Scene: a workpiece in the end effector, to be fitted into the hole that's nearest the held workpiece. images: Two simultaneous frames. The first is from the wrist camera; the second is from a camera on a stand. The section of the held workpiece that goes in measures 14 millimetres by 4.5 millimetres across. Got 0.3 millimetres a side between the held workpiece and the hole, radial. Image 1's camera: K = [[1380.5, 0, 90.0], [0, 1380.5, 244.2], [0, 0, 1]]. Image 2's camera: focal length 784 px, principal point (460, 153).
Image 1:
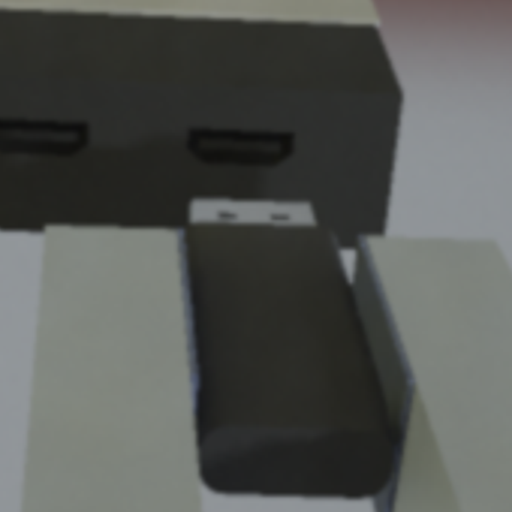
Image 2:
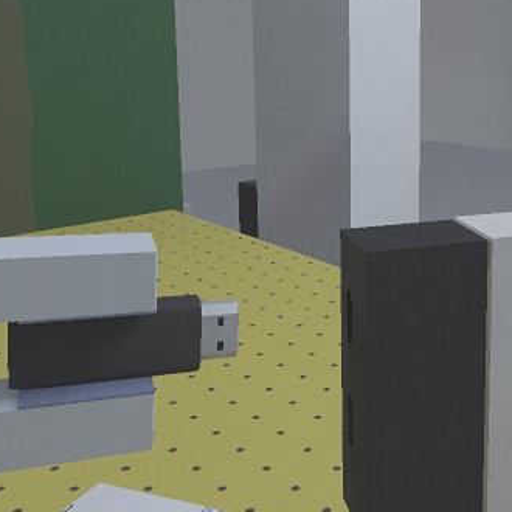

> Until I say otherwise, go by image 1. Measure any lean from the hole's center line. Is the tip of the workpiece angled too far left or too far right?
Too far left
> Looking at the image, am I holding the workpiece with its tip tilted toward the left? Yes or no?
Yes
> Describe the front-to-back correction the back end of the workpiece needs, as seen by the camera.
Leaning toward the camera
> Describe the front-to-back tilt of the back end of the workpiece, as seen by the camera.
Leaning away from the camera
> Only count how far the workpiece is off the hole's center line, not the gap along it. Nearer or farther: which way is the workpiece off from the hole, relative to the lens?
Nearer
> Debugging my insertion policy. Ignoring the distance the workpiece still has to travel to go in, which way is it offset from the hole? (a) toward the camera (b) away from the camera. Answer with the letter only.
a
